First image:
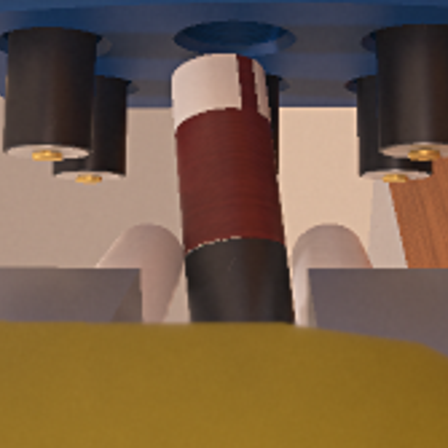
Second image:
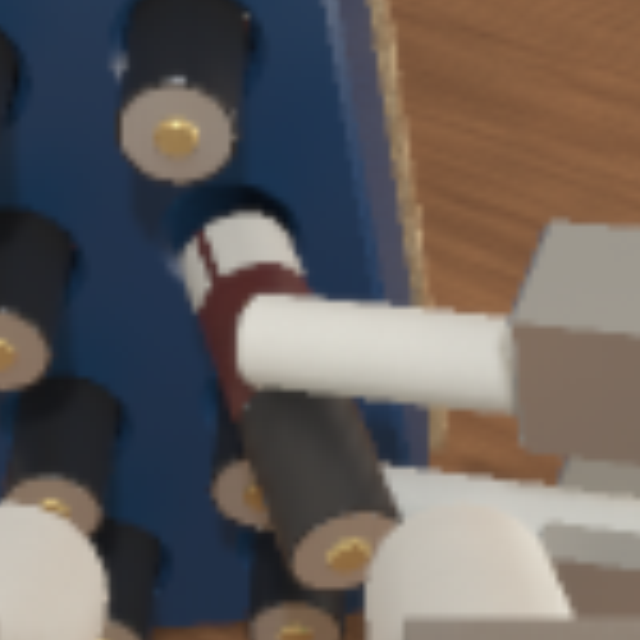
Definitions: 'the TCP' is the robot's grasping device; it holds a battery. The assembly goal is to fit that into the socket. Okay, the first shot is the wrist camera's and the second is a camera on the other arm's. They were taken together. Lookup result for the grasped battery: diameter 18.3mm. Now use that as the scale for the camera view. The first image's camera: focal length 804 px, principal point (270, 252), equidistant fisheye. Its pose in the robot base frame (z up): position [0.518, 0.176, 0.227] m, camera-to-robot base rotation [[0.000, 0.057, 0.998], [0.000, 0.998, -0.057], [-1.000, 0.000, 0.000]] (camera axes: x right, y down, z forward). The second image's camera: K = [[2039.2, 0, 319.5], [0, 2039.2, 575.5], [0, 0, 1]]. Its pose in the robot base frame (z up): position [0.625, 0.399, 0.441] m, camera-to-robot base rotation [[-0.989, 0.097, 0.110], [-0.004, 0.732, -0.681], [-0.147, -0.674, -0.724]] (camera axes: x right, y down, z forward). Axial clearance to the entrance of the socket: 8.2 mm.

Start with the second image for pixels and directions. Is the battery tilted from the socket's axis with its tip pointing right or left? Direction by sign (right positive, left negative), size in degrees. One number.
-18

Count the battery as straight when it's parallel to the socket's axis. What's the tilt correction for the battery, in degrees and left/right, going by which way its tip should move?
18° right

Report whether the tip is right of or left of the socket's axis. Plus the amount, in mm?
1.0 mm right

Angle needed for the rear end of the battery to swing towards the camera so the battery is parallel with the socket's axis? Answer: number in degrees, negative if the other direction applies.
2

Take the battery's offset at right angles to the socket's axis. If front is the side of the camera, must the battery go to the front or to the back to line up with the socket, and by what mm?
To the back, 3.5 mm.
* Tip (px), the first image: (217, 77)
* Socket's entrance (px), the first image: (234, 39)
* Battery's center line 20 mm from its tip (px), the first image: (226, 169)
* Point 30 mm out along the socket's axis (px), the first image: (233, 188)
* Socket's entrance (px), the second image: (230, 241)
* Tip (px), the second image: (235, 256)
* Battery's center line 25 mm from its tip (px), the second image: (275, 361)
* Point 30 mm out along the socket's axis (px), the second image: (219, 360)
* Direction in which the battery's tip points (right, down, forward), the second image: [-0.27, -0.75, 0.60]
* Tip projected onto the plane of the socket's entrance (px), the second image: (238, 225)
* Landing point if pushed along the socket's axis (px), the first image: (218, 37)

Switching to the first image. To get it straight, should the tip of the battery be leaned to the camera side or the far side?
Lean it 17° to the camera side.

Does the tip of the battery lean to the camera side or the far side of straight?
It leans to the far side, by 17°.

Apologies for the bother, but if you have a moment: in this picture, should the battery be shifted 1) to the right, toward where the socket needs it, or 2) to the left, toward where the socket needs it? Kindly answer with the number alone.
1

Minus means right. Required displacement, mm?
-3.3 mm

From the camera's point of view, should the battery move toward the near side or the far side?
Toward the far side.

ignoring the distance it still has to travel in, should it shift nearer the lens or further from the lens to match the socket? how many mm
further from the lens, 1.7 mm
